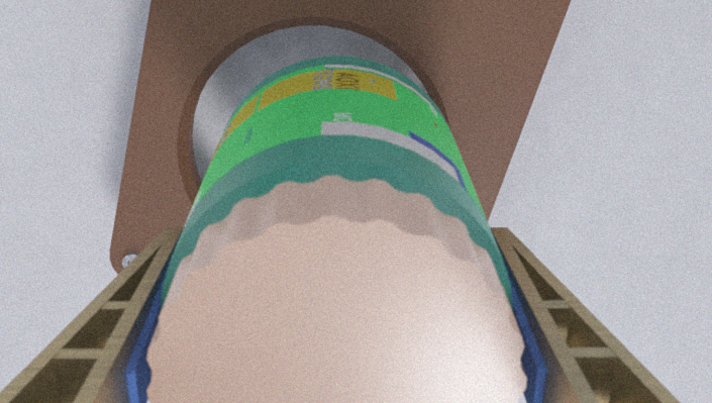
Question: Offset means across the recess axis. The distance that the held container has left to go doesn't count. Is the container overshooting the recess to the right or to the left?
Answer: right

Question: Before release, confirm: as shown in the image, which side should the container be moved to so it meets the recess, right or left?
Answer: Left
